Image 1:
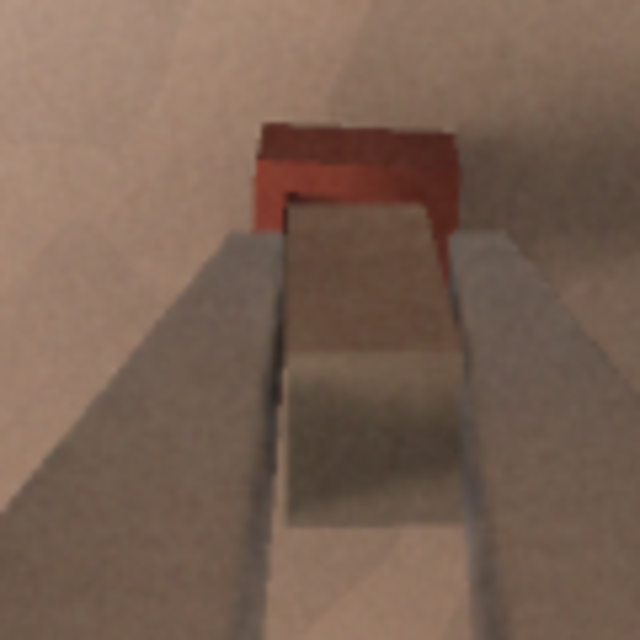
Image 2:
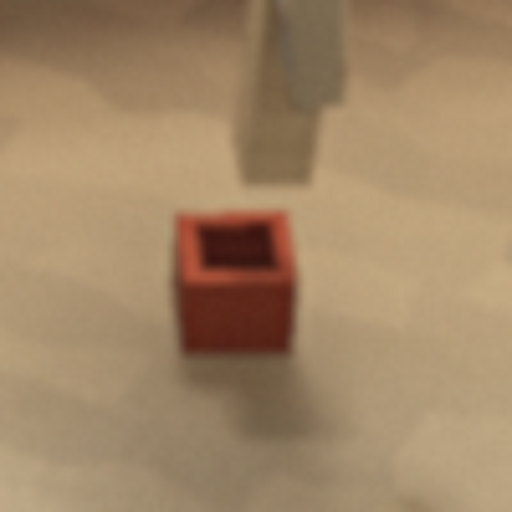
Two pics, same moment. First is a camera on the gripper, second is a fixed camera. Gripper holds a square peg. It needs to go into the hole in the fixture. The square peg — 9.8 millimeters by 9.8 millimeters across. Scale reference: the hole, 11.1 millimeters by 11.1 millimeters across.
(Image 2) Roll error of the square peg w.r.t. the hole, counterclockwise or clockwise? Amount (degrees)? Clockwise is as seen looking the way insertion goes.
3° counterclockwise

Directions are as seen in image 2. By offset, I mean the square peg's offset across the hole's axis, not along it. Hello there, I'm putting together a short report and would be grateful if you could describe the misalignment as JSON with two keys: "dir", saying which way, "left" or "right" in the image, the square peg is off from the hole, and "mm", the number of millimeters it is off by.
{"dir": "right", "mm": 4}

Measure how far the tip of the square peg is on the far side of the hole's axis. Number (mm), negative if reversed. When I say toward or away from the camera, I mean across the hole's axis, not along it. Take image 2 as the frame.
0
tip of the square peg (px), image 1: (355, 272)
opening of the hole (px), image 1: (352, 266)
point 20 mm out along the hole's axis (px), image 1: (350, 352)
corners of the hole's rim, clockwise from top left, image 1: (284, 192), (428, 200), (420, 339), (277, 332)
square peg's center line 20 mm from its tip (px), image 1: (365, 355)
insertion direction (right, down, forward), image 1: [0.00, -0.10, 1.00]
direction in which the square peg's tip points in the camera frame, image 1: [-0.04, -0.05, 1.00]
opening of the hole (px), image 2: (237, 245)
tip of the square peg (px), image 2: (270, 163)
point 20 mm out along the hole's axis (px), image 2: (246, 127)
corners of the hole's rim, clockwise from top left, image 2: (193, 221), (272, 221), (281, 270), (200, 270)
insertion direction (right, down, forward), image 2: [-0.06, 0.87, 0.48]
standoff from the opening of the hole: 14 mm
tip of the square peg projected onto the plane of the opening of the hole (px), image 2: (264, 246)
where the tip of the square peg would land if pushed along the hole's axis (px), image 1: (356, 219)
